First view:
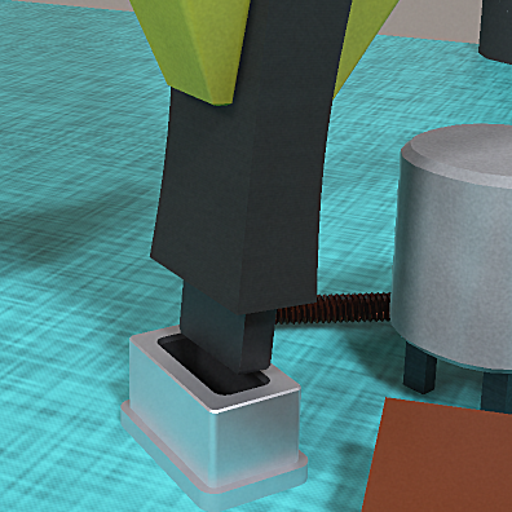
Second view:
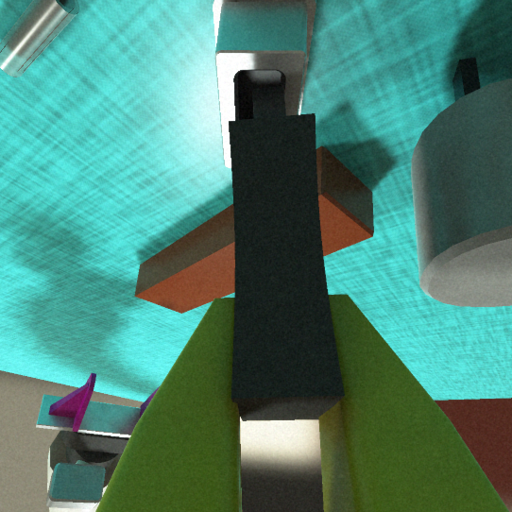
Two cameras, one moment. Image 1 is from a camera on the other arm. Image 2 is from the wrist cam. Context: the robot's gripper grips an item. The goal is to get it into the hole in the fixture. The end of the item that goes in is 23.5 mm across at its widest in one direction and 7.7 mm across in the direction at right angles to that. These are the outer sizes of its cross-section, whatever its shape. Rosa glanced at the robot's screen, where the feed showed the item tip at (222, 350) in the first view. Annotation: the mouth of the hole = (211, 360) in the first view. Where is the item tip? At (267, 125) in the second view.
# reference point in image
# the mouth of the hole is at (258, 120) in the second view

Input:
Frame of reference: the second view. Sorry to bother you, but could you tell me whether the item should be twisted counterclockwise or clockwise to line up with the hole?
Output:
Clockwise
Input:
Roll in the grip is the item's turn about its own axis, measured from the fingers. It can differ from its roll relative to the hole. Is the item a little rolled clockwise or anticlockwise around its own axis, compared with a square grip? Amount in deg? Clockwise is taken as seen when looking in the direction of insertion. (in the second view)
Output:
Anticlockwise, 2.4 deg
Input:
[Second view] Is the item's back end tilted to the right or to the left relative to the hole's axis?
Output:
Right
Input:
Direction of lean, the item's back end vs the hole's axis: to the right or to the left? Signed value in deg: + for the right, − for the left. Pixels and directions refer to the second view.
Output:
+5.1
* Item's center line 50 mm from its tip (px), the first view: (245, 119)
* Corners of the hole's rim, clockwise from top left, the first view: (158, 340), (202, 329), (268, 381), (221, 394)
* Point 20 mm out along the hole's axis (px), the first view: (212, 272)
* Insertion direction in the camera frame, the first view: [-0.01, 0.95, 0.30]
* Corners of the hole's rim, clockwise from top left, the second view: (237, 73), (282, 73), (275, 157), (239, 156)
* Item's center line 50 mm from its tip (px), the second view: (276, 289)
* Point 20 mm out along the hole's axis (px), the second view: (254, 179)
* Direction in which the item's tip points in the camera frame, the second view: [-0.01, -0.95, 0.32]
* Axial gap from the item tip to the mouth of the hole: 1.7 mm
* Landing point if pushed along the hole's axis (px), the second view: (268, 120)
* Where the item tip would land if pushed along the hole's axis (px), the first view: (222, 357)
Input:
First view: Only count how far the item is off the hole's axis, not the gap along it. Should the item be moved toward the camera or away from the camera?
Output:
toward the camera
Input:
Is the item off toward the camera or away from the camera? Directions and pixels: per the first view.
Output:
away from the camera
